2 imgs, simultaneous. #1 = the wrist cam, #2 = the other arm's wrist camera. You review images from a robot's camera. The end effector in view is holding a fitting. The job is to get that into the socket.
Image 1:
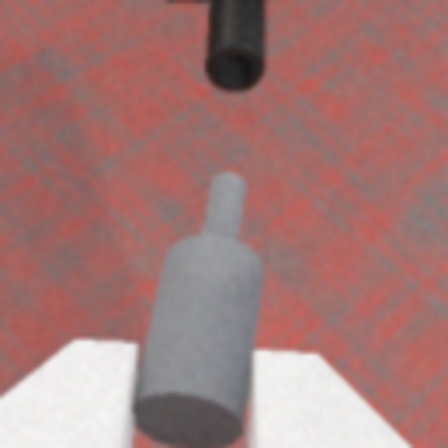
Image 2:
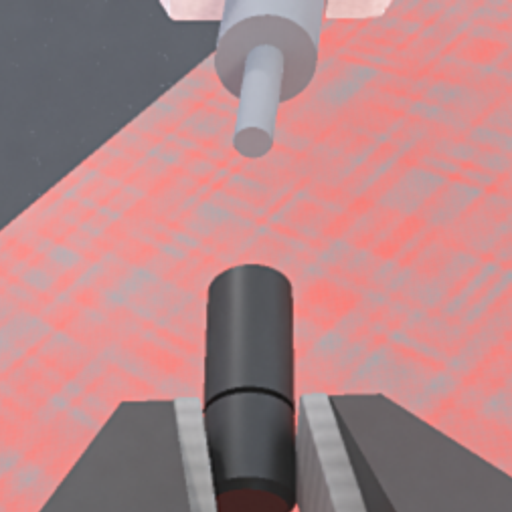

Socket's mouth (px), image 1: (235, 70)
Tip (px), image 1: (229, 184)
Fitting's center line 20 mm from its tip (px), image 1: (205, 316)
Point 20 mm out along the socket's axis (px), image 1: (230, 179)
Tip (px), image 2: (252, 142)
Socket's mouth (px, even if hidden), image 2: (249, 291)
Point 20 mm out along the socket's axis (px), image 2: (251, 147)
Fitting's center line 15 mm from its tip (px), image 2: (266, 52)
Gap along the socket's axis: 0.0208 m
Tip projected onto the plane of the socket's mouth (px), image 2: (251, 291)
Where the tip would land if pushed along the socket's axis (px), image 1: (233, 70)
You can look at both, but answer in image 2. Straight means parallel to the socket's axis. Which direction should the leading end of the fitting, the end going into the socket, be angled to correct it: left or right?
right
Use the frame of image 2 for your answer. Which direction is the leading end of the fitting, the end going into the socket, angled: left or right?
left
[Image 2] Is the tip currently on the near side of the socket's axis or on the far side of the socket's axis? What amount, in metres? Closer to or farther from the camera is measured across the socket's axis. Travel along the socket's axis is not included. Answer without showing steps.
0.0000 m
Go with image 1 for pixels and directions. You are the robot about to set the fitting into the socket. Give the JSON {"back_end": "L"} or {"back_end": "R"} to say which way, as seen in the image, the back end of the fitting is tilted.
{"back_end": "L"}
